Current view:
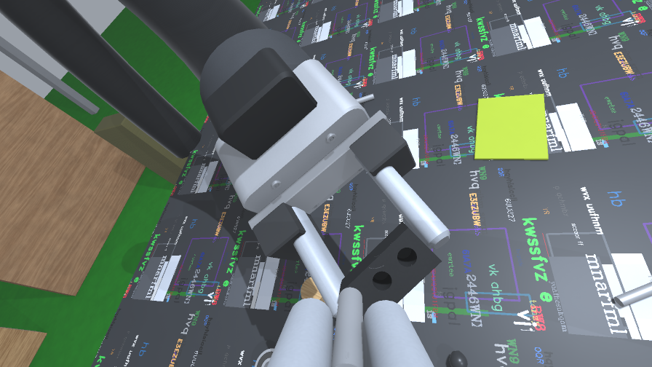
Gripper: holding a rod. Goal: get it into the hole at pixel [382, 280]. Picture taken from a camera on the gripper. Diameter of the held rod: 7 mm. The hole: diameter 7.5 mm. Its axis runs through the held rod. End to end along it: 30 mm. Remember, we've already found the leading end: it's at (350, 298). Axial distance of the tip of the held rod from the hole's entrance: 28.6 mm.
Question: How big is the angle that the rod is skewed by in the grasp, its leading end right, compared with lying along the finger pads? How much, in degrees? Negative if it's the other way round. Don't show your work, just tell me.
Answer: 3
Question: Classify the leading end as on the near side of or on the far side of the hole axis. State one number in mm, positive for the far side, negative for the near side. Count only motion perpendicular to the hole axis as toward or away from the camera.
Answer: -5.5
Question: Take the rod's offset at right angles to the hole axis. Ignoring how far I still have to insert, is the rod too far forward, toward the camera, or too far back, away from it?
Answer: It's too far forward.
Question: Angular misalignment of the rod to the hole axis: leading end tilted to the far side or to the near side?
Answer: Near side
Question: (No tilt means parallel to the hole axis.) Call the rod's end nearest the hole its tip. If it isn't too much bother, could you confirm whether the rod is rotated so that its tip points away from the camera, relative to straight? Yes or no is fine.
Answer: No
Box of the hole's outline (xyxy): [372, 271, 391, 290]
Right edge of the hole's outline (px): (391, 280)
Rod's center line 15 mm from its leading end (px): (349, 331)
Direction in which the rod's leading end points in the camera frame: [0.09, -0.15, 0.99]
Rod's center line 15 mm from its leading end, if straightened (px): (349, 323)
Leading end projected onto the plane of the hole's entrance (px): (352, 268)
